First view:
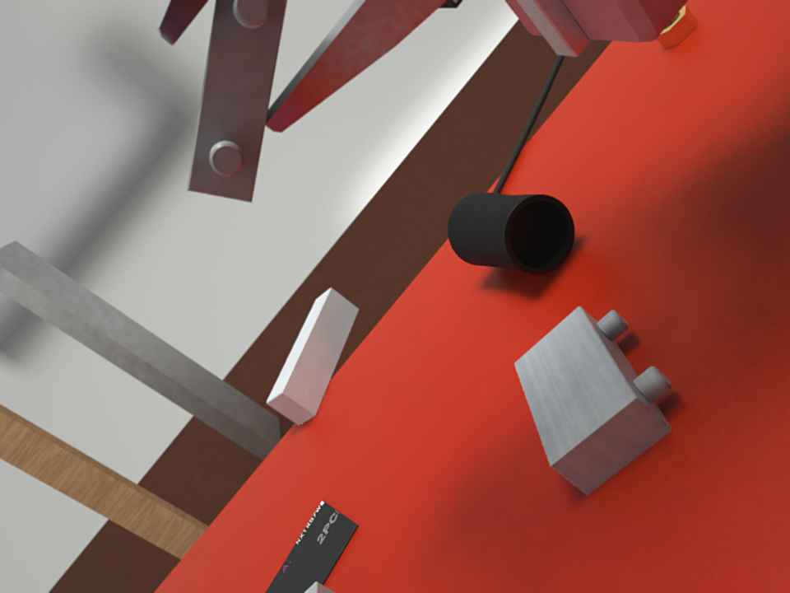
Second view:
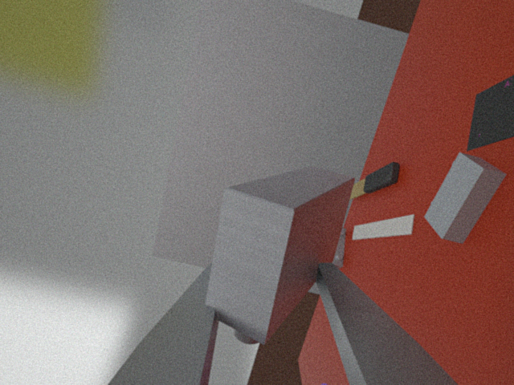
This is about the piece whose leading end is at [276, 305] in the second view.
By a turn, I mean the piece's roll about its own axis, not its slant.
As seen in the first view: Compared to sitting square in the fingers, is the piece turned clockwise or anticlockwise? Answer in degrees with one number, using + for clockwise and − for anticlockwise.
-28
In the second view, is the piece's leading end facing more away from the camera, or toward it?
Away
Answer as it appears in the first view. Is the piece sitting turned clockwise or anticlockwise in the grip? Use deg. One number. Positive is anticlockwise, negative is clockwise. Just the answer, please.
+28
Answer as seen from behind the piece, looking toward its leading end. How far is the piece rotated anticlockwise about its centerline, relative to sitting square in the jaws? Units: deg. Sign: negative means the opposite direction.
-28
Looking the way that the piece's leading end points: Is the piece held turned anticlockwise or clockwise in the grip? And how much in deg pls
28° clockwise
